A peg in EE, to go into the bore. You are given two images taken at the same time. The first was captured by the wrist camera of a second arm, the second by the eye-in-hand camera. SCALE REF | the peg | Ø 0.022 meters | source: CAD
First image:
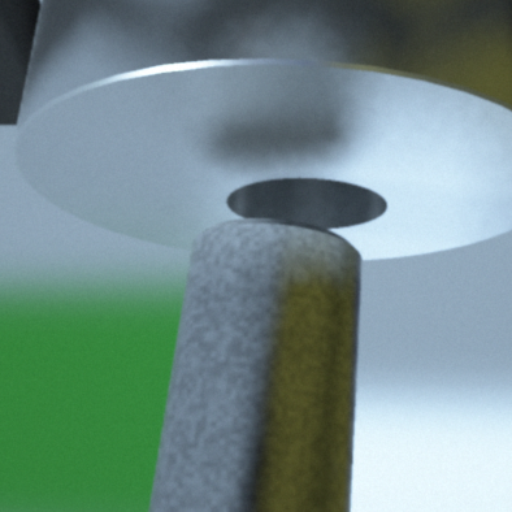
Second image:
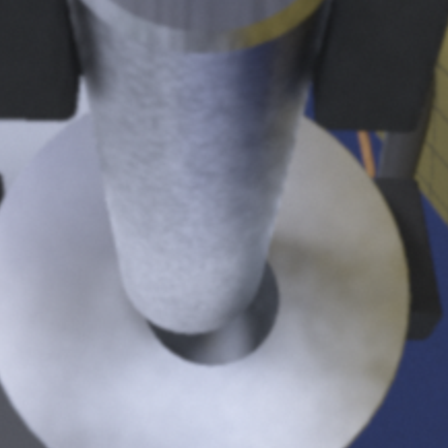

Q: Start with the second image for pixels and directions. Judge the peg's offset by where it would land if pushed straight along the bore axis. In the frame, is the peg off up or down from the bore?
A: up

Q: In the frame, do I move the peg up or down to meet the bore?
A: down

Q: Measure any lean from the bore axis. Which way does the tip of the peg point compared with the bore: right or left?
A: Right

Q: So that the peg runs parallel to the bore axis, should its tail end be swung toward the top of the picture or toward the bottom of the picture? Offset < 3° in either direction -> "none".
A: Down

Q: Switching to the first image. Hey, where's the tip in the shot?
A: (278, 247)

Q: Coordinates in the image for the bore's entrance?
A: (306, 206)

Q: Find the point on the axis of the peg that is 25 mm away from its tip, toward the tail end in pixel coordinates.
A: (256, 453)

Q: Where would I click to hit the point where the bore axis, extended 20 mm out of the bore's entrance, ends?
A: (302, 354)

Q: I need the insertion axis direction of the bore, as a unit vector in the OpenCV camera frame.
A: [0.03, -0.94, 0.33]

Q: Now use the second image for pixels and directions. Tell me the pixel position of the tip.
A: (191, 266)

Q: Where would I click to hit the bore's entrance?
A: (211, 297)

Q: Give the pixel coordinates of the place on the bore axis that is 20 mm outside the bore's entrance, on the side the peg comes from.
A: (222, 268)

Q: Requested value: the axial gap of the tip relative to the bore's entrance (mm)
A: 6.8 mm

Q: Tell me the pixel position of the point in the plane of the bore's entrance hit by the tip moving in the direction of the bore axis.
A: (188, 276)

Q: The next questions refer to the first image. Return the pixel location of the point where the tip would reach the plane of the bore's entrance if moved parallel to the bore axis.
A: (280, 197)
